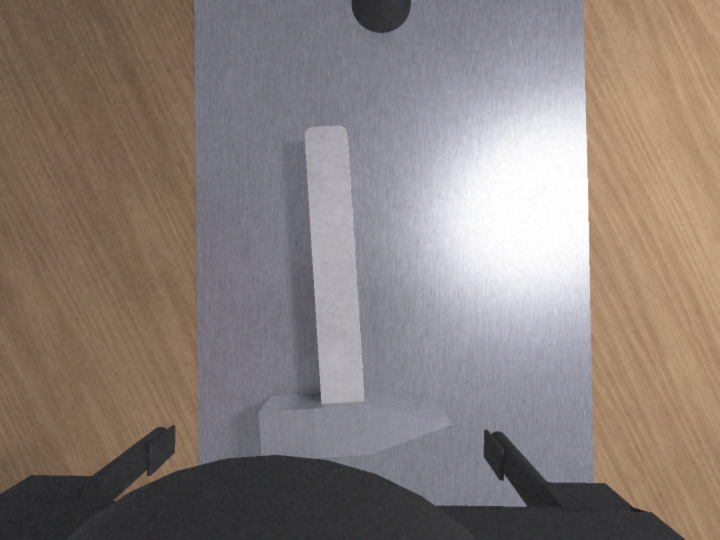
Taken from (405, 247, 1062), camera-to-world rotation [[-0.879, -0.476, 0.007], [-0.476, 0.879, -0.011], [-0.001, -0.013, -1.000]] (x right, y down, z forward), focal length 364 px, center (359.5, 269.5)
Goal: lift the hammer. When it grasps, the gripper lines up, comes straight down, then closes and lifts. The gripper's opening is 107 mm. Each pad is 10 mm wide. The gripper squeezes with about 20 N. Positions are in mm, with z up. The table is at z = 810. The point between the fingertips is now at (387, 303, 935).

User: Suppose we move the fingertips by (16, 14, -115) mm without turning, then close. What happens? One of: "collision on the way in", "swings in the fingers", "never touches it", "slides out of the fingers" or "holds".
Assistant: swings in the fingers

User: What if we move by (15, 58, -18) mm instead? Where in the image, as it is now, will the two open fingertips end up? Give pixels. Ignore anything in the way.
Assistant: (95, 529) and (365, 533)

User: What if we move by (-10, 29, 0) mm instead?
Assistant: (160, 524) and (468, 529)
